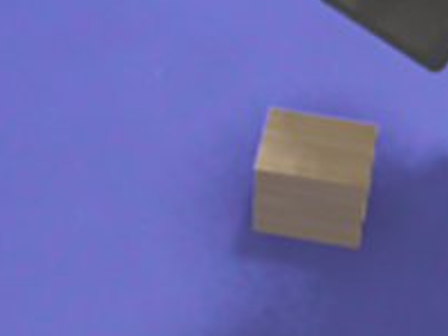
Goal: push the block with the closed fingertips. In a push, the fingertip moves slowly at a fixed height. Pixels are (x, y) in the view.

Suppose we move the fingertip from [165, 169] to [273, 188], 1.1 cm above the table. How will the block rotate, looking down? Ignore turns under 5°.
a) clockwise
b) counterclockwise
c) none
c
